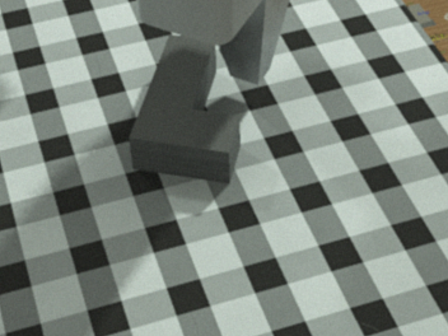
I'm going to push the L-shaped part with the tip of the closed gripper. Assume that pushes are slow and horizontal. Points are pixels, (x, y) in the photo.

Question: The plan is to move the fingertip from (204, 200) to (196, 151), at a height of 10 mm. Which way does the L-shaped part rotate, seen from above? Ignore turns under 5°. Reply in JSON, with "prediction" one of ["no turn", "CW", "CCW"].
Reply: {"prediction": "no turn"}
